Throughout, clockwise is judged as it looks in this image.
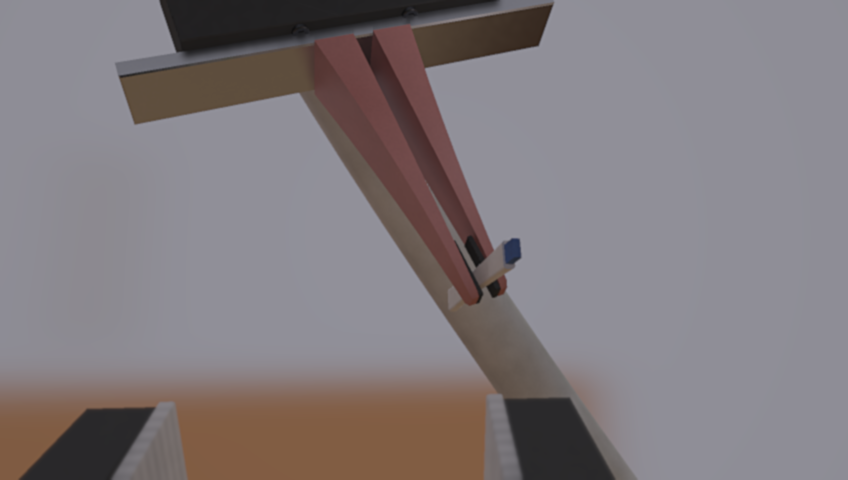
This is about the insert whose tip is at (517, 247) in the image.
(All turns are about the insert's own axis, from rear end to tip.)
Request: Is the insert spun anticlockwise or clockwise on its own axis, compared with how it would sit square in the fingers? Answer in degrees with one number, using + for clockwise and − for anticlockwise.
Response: 18
